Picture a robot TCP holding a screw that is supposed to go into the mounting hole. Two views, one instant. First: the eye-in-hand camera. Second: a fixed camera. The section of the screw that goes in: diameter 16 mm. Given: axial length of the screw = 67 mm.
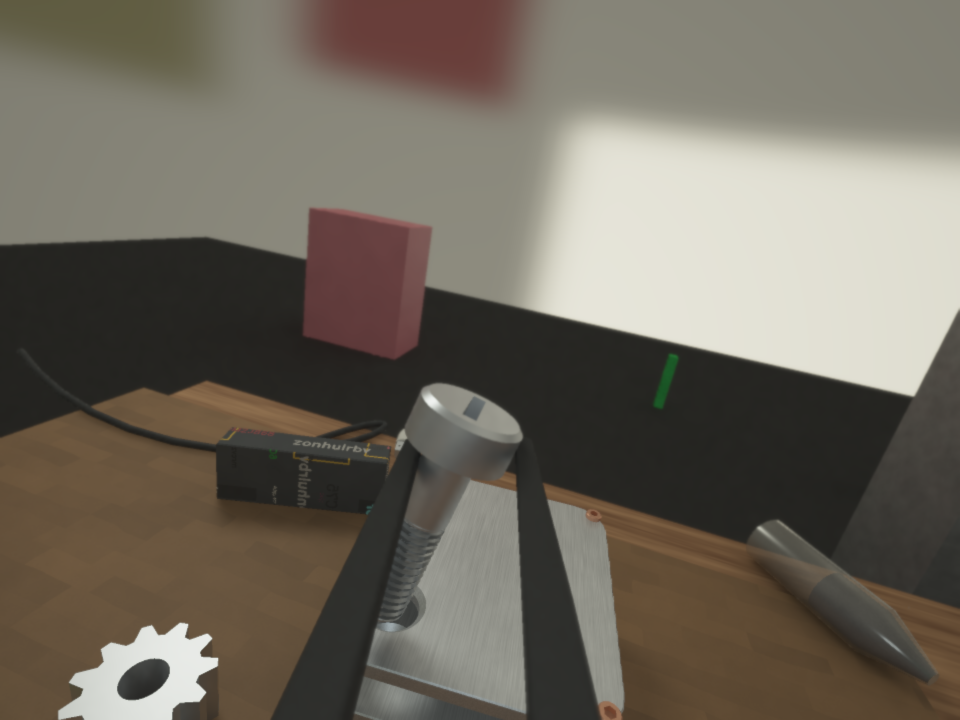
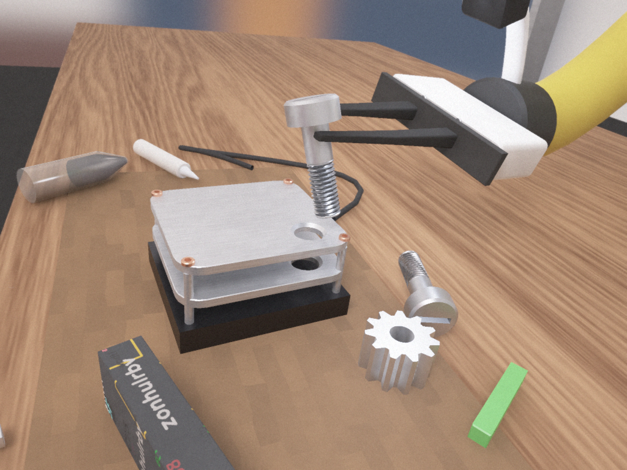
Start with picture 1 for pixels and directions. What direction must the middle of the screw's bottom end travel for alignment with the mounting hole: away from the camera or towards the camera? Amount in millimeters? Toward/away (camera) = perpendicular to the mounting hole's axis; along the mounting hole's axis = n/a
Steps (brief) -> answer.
Picture 1: lower end at (380, 601), mounting hole at (393, 603)
Picture 2: lower end at (327, 214), mounting hole at (308, 231)
Let g be the gap along the axis, d the offset away from picture 1's camera, and s the offset to the right in picture 1
s ≈ -4.2 mm
In picture 1 it looks 0.1 mm out along the axis: 0.68 g + 0.73 d + 0.01 s = 0.1
In picture 2 it looks 11.2 mm out along the axis: 0.88 g - 0.33 d + 0.35 s = 11.2
Solving: g = 10.7 mm, d = -9.8 mm
Final answer: away, 9.8 mm

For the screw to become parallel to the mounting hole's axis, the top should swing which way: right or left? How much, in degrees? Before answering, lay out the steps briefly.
Lower end at (380, 601)
50 mm back along its center line: (449, 460)
If it were straight, that would be at (398, 457)
The difference has a component of 51.4 px right
At about 3.68 px/mm, that's 51.4 / 3.68 = 14.0 mm
Its top leans asin(14.0 / 50) = 16° that way, so its lower end points left
Final answer: left, 16°

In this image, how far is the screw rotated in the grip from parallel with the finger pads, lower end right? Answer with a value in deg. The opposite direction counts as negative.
-26

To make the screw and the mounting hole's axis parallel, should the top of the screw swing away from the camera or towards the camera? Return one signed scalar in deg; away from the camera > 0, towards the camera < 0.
-6

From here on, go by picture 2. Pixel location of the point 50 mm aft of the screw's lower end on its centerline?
(315, 129)

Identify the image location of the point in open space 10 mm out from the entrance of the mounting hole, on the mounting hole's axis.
(310, 216)

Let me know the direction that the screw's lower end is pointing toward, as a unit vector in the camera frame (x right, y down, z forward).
[0.15, 0.92, 0.35]

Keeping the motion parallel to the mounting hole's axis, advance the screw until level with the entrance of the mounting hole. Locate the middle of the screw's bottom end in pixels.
(325, 230)

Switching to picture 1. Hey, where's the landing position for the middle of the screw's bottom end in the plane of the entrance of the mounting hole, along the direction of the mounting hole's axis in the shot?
(376, 628)

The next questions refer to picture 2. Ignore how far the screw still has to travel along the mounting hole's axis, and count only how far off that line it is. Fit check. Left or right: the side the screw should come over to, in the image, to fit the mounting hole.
Left

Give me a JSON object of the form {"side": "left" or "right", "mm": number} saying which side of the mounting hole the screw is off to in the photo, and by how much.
{"side": "right", "mm": 9.8}
